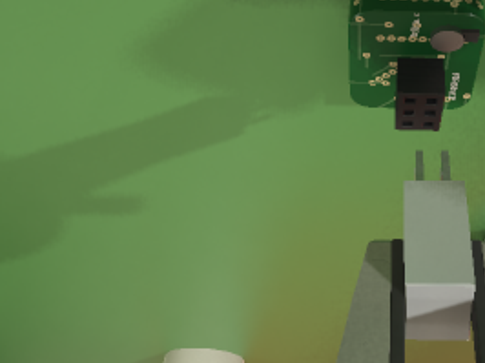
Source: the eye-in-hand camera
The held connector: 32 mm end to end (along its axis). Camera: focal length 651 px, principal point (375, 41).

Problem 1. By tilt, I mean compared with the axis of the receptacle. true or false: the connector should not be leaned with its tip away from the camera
true
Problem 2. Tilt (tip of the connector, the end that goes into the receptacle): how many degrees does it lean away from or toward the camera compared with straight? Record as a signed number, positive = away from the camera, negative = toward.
14.9°
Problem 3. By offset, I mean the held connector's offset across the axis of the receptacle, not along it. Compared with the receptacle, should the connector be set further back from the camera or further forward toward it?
Further back
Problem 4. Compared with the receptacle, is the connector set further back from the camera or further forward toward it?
Further forward
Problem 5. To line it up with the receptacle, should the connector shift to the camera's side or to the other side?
the other side
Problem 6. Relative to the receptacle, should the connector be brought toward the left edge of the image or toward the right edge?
It should be brought toward the left edge.
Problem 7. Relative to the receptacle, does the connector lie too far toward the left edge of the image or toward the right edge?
It lies too far toward the right edge.
